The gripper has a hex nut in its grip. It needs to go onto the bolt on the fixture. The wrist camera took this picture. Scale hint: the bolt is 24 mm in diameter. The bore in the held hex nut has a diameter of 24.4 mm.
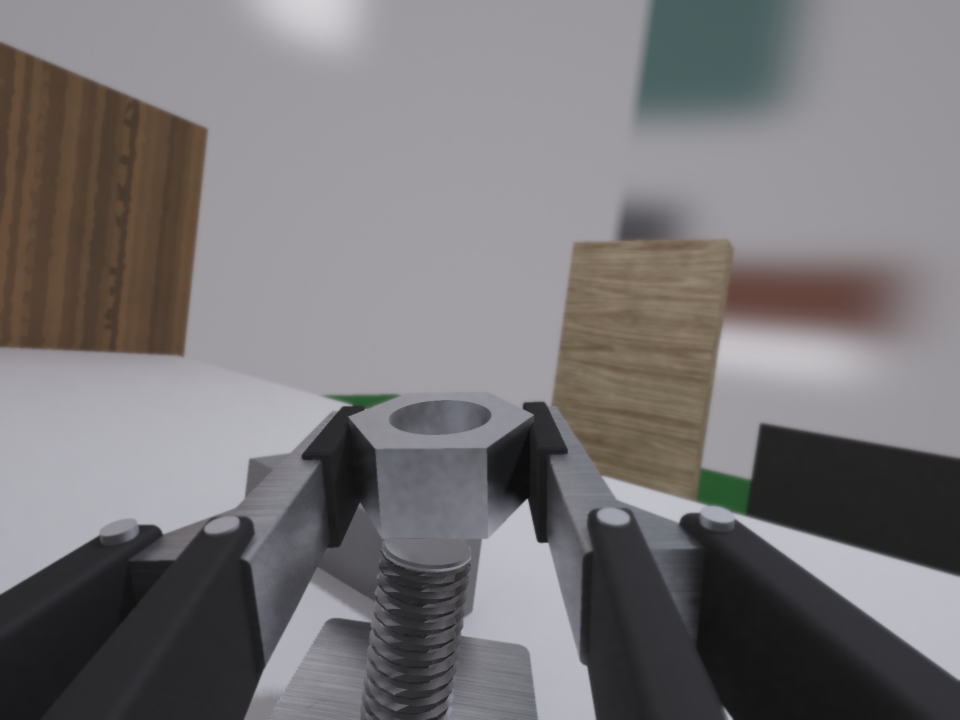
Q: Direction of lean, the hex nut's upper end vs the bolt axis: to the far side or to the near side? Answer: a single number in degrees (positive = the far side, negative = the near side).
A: -10
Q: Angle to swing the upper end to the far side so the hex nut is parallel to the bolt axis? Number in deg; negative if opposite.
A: 10
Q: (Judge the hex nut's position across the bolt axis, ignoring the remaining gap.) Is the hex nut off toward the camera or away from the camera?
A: toward the camera
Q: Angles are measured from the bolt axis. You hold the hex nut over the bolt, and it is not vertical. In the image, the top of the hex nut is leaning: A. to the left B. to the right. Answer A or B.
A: A
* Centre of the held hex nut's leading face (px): (443, 493)
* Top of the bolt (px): (427, 544)
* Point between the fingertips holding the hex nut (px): (445, 442)
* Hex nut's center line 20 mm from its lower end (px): (440, 417)
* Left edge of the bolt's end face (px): (385, 539)
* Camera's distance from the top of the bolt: 13.2 cm
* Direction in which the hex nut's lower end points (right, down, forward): [0.02, 0.97, 0.22]
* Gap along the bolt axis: 15 mm
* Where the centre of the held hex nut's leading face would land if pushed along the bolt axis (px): (436, 553)
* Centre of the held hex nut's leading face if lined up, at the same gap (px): (434, 487)
